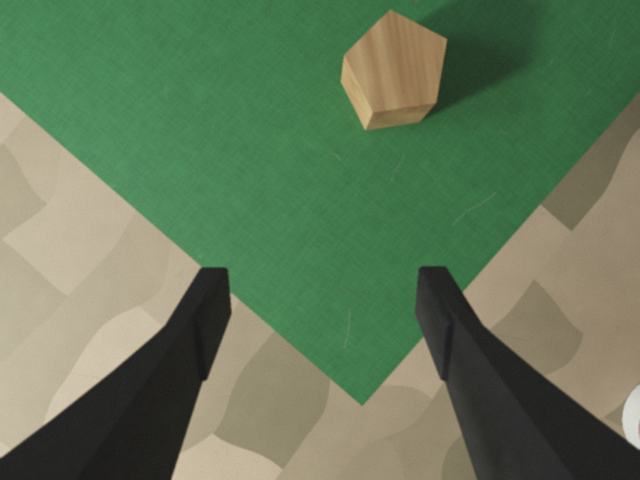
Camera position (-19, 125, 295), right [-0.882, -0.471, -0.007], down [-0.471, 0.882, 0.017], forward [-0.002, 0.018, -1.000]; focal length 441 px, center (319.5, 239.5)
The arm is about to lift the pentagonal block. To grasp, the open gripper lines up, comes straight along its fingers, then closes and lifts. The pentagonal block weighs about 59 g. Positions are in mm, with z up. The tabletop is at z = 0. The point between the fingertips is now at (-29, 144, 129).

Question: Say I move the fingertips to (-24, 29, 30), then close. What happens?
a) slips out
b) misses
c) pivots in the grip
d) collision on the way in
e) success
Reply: e

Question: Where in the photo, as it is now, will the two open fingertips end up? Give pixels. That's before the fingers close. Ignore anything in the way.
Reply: (348, 95) and (465, 94)

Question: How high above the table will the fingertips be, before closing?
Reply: 30 mm
